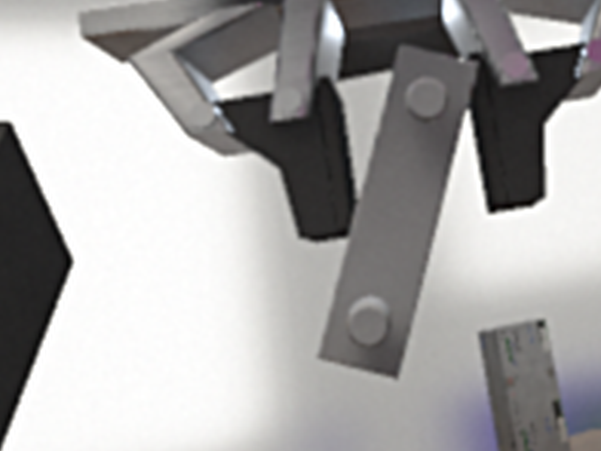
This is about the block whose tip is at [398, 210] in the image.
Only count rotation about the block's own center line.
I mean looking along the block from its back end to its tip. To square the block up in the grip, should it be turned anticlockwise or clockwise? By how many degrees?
clockwise, 24°
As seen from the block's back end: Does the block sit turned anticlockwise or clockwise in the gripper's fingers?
anticlockwise
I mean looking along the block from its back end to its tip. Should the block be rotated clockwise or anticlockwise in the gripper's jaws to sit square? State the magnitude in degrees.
clockwise, 24°
